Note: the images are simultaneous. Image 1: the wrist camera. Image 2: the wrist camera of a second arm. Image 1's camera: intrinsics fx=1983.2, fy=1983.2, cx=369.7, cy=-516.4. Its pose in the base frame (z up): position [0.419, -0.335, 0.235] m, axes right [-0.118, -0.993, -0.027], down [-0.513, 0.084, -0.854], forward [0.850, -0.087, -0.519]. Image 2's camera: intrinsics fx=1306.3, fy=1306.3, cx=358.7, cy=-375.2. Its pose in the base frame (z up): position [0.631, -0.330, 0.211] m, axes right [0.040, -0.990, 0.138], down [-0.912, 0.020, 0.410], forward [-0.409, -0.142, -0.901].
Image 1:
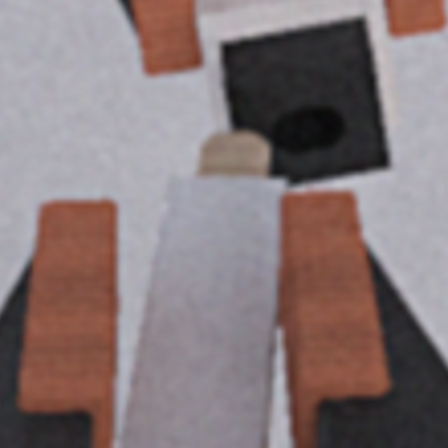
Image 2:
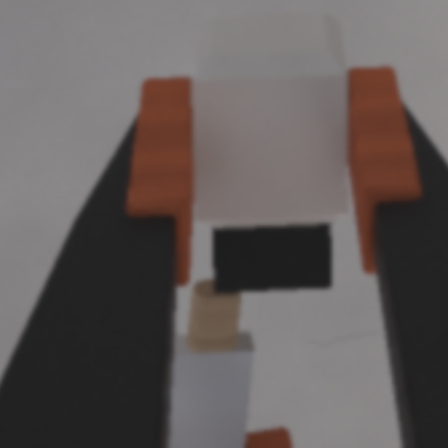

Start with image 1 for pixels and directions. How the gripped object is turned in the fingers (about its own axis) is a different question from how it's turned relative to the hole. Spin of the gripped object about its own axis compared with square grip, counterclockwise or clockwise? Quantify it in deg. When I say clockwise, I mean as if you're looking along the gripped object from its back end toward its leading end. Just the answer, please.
0°

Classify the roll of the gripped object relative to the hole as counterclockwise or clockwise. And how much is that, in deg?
clockwise, 9°

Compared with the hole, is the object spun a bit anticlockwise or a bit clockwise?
clockwise

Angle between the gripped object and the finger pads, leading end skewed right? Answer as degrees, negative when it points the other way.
6

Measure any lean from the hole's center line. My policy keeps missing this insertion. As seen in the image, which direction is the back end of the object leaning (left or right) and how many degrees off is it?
Left, 7 degrees
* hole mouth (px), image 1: (308, 129)
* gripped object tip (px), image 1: (234, 150)
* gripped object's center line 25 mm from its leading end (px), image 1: (203, 383)
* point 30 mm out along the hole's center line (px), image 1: (345, 397)
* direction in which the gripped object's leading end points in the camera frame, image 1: [0.01, -0.24, 0.97]
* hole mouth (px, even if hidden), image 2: (273, 265)
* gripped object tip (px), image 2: (217, 287)
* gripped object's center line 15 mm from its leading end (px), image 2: (202, 428)
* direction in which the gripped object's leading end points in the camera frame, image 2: [0.11, -0.99, -0.10]
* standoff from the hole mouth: 2 mm
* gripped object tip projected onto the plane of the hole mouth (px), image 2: (216, 270)
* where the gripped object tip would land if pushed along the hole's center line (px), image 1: (233, 137)

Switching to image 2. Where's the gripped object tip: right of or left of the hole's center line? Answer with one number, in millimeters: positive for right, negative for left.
-6

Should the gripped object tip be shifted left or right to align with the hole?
right
